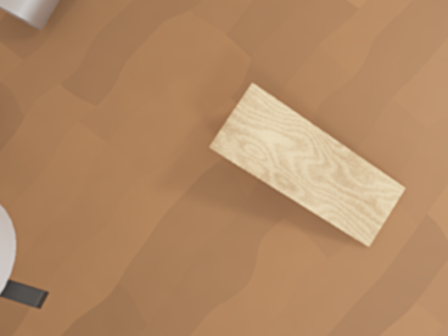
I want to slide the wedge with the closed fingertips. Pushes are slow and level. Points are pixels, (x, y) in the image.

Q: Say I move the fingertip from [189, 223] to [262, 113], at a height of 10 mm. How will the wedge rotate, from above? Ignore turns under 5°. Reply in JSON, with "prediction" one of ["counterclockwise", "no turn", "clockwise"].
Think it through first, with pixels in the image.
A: In the image, it goes mostly up.
The center of mass is at [293, 156].
The push's line passes left of the center of mass.
Pushing up, left of the center of mass, turns it clockwise.
Answer: {"prediction": "clockwise"}
